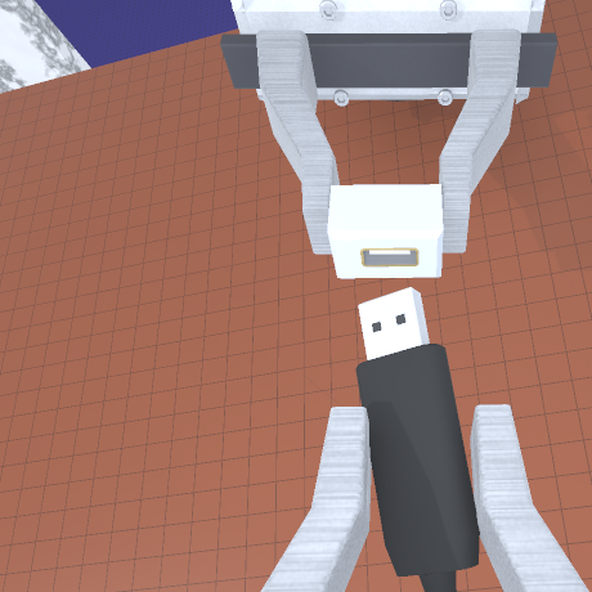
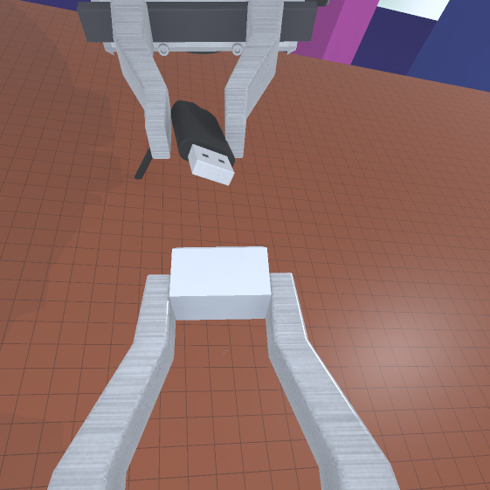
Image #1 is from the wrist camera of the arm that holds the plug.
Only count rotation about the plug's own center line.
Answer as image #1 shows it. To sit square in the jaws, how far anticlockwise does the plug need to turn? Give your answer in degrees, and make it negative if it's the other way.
-24
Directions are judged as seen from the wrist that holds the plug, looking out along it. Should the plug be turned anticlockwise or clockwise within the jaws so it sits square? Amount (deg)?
24 deg clockwise
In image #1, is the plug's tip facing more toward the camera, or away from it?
away
